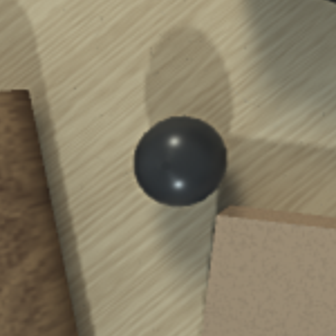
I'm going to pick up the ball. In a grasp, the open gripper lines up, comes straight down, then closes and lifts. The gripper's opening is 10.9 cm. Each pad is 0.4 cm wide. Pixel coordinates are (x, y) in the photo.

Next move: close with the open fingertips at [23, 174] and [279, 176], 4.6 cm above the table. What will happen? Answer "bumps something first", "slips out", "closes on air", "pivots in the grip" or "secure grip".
closes on air
